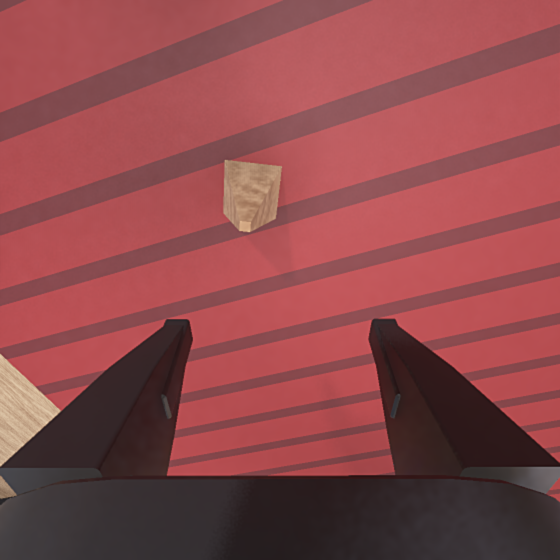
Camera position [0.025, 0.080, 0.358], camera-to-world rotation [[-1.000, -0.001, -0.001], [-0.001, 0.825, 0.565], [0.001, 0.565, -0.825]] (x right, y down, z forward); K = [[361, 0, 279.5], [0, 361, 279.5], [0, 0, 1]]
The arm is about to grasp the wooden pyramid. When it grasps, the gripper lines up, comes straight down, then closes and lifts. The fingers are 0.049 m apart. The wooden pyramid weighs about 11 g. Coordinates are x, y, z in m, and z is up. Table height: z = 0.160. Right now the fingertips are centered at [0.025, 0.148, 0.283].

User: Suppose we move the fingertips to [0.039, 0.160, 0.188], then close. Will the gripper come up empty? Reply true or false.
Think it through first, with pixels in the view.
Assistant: Open fingertips: [204, 221] and [299, 221]
Their height above the table: 0.028 m
Way in: clear.
The fingers overlap it by 0.016 m from their tips.
Width at the pads: 0.014 m
Once gripped, the pads press on it about 15° from head-on.
Weight: about 11 g
Center of mass: [249, 199], 0.005 m horizontally from the middle of where it's gripped
The pads can hold that.
Answer: false
